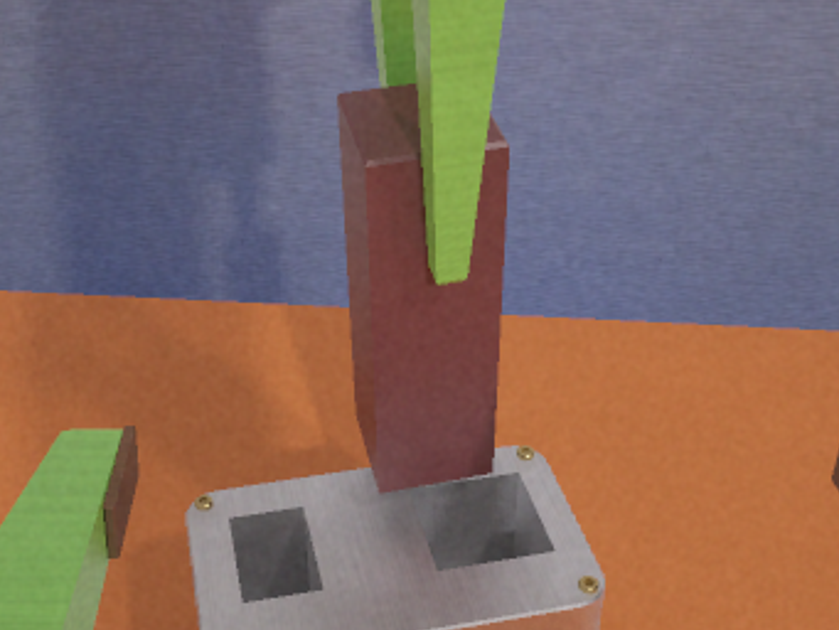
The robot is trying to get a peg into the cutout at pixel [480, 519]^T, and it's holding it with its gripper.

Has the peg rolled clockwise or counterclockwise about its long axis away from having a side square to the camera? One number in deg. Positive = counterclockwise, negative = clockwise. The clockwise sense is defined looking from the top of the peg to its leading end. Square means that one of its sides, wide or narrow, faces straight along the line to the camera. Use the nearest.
13
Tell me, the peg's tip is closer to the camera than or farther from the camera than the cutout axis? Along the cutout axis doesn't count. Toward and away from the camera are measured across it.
Farther
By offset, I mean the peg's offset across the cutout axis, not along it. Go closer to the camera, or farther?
Closer.
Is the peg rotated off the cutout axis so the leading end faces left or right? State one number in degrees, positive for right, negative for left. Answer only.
0
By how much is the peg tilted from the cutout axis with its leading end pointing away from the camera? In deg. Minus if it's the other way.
5
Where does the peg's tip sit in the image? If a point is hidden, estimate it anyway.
[422, 445]
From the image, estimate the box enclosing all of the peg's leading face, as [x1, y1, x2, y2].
[359, 401, 488, 492]
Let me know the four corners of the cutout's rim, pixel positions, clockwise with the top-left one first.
[409, 489], [518, 472], [555, 551], [437, 571]
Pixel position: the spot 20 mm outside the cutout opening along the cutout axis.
[482, 462]
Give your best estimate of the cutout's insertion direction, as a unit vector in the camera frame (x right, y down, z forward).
[0.02, 0.79, 0.61]
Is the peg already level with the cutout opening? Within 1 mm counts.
No
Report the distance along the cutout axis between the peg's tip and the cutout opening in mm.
10.6 mm
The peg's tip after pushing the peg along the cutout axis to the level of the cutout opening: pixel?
[422, 474]
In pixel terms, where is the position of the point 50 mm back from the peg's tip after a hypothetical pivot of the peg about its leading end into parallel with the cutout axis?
[423, 291]
